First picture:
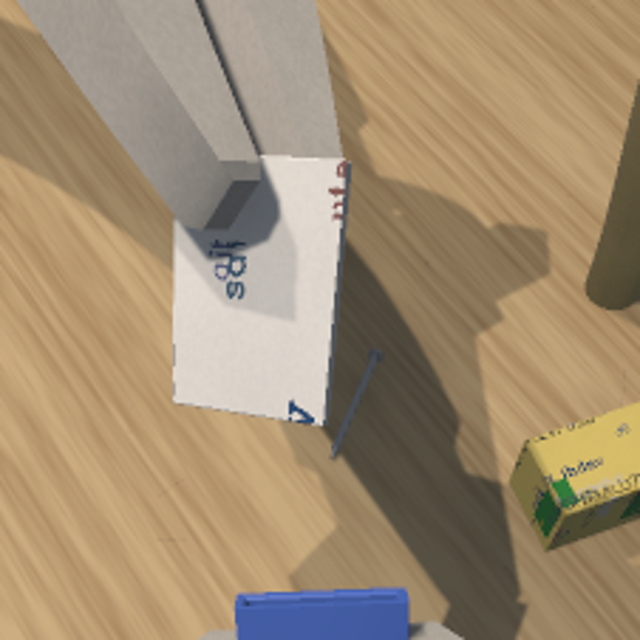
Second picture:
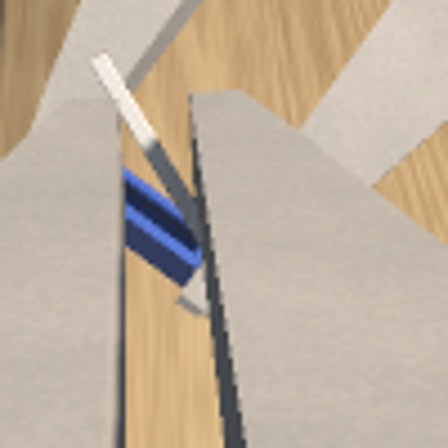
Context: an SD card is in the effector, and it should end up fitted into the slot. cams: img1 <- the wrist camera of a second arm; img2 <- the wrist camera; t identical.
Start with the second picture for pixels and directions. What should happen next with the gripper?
Swing the SD card's tail end 8° right, pivoting on its leading end. Turn it 23° counterclockwise, as seen from its tail end. Shift the SD card 8 mm left and 5 mm up in the image. Then push it straight in.
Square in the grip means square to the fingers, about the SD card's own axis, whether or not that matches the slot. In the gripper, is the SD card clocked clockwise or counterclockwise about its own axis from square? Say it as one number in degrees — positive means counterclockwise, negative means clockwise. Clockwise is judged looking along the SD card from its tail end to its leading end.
27
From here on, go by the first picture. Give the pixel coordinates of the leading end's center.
[248, 414]
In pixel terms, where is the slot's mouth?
[321, 598]
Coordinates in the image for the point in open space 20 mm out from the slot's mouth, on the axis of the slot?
[316, 477]
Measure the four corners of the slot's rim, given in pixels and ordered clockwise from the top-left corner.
[246, 597], [396, 591], [398, 598], [245, 604]
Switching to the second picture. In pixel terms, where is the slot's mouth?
[135, 198]
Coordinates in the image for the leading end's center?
[186, 201]
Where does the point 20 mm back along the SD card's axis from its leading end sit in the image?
[164, 168]
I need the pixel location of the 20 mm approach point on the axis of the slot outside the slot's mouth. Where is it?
[131, 174]
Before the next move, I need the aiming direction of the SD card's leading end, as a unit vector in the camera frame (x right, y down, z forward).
[0.15, 0.27, 0.95]
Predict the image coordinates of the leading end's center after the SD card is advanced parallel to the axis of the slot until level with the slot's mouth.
[184, 233]
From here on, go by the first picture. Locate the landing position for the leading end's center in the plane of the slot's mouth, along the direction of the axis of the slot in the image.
[263, 601]
